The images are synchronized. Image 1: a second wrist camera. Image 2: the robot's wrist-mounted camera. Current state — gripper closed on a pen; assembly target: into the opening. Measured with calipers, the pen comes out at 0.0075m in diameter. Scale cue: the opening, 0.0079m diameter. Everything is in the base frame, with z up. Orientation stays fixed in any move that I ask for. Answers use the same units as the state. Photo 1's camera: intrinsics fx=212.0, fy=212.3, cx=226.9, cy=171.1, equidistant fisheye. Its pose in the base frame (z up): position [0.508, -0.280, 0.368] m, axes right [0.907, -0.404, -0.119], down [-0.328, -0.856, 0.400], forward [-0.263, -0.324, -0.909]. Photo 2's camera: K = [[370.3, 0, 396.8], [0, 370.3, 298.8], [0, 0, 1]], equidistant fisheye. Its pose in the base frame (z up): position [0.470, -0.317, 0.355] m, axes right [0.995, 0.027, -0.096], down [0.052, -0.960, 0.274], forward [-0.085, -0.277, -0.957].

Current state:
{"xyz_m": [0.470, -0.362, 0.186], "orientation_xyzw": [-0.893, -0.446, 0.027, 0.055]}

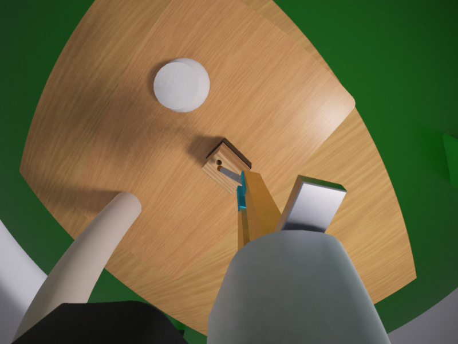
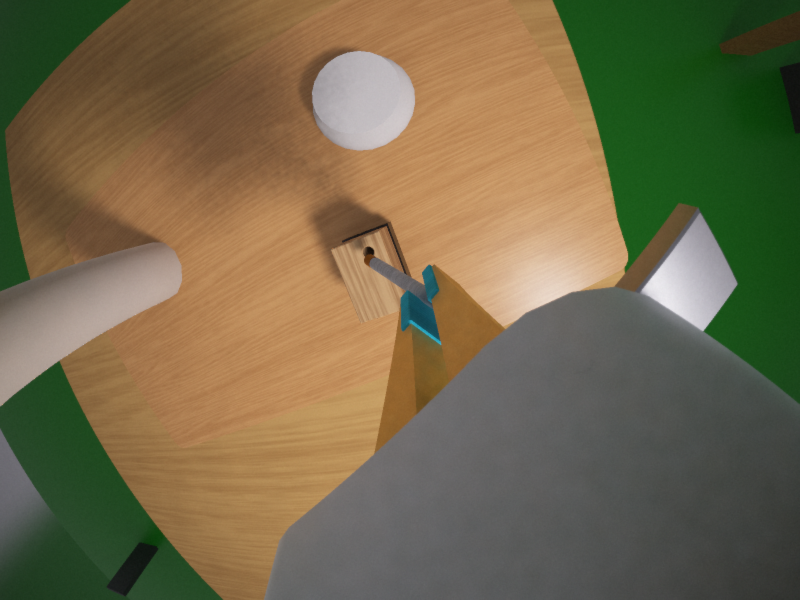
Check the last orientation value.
[-0.893, -0.446, 0.027, 0.055]
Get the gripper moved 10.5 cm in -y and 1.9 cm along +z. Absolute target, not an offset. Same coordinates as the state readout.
[0.470, -0.467, 0.205]
